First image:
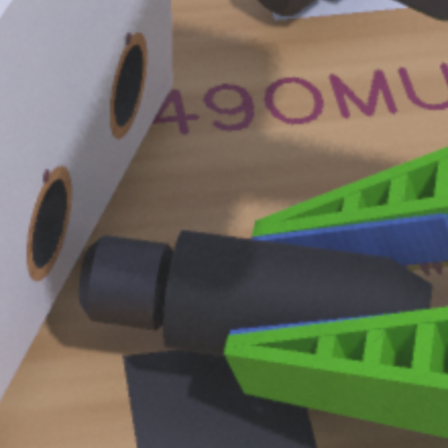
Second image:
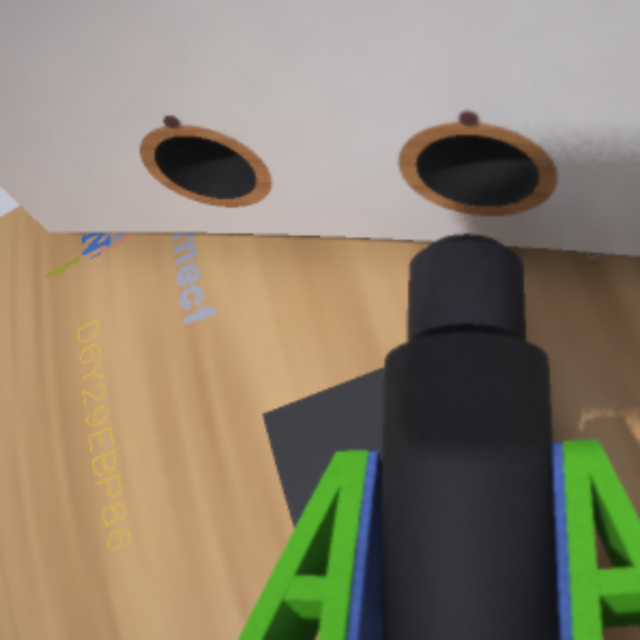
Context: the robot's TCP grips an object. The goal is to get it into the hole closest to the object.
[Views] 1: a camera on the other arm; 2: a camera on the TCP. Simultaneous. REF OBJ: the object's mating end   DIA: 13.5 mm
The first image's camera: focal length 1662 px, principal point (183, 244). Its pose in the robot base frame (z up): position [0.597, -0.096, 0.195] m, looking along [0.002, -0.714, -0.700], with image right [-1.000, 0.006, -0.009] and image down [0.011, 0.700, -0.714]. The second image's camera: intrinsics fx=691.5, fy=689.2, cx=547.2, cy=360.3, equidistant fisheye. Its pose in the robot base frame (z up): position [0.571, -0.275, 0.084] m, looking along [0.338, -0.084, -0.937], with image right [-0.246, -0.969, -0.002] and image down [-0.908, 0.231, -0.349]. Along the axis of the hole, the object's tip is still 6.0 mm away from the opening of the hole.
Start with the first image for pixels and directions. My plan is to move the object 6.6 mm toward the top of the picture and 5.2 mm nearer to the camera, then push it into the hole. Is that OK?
No. Tilt the object's tail end 6° toward the bottom of the picture and 6° nearer to the camera, pivoting on its tip. Then make that move, and push it straight in.
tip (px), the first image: (86, 276)
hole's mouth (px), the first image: (49, 223)
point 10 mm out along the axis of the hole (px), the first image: (111, 238)
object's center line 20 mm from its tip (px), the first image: (213, 294)
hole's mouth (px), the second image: (477, 173)
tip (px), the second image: (466, 253)
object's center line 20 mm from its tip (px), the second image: (467, 416)
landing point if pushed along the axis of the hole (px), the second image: (473, 211)
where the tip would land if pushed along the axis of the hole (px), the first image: (49, 267)
